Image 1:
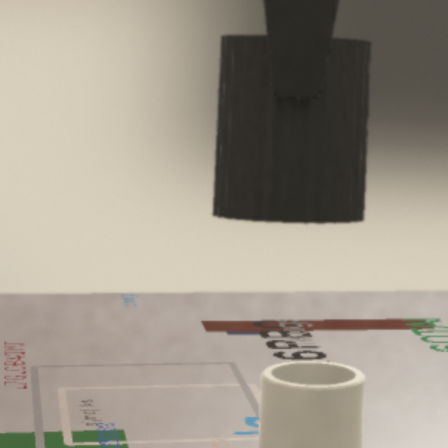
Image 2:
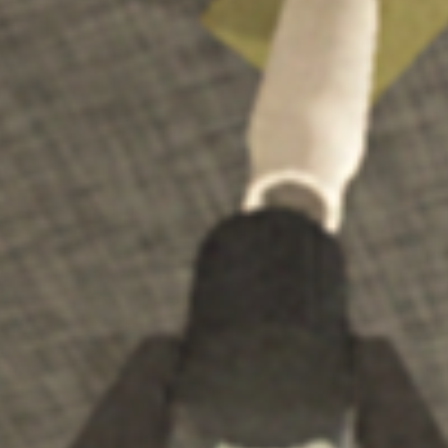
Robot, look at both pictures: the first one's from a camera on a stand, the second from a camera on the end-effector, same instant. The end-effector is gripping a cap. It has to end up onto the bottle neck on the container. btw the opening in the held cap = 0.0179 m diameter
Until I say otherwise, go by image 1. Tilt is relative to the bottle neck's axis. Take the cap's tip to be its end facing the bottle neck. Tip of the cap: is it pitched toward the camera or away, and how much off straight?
Toward, 6°
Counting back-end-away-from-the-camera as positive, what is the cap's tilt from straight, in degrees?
6 degrees
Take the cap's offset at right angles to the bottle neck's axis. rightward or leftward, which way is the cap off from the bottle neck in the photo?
leftward
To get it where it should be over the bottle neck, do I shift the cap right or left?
right
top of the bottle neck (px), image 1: x=313, y=373
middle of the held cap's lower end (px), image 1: x=288, y=217
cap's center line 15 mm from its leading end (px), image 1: x=292, y=121
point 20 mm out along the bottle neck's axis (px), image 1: x=319, y=246
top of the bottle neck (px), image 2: x=291, y=212
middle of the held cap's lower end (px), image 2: x=270, y=270
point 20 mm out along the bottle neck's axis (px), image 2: x=277, y=280
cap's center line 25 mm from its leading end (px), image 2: x=266, y=378
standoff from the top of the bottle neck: 24.4 mm
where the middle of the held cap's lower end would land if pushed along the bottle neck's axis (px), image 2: x=288, y=187
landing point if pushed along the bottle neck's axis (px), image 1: x=281, y=373
